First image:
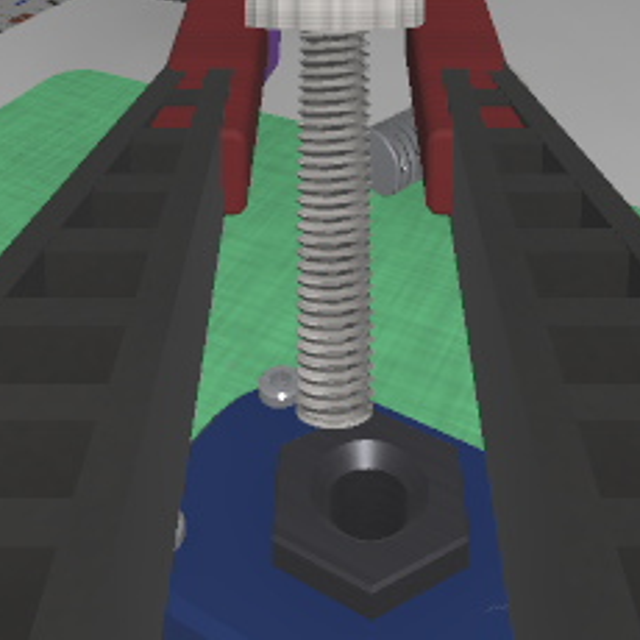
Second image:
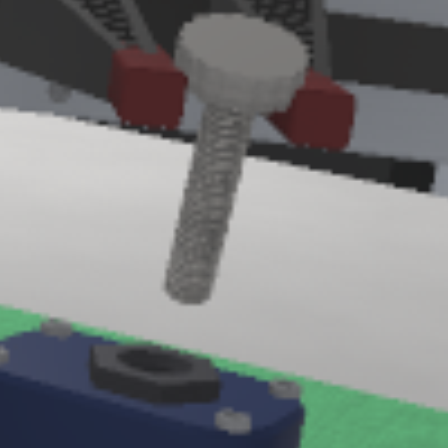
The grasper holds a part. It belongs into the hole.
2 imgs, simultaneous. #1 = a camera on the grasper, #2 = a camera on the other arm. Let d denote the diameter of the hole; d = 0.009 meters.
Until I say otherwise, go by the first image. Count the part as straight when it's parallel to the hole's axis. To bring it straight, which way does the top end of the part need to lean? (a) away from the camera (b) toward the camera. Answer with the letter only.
b
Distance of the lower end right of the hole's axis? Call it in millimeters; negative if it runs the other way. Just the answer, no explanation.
-3.6
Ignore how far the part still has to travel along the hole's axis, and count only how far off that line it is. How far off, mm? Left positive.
3.6 mm
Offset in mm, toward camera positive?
2.5 mm
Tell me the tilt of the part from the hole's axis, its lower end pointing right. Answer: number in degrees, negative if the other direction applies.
0
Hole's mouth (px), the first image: (368,488)
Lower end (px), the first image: (334,413)
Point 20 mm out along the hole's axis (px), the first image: (370,324)
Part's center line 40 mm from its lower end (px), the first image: (334,11)
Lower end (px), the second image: (187,291)
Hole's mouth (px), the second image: (155,362)
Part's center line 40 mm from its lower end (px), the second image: (238,71)
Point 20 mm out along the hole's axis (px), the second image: (174,240)
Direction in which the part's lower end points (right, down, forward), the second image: [-0.15, 0.78, 0.61]
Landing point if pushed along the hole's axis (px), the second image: (176,360)
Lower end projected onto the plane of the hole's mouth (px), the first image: (334,508)
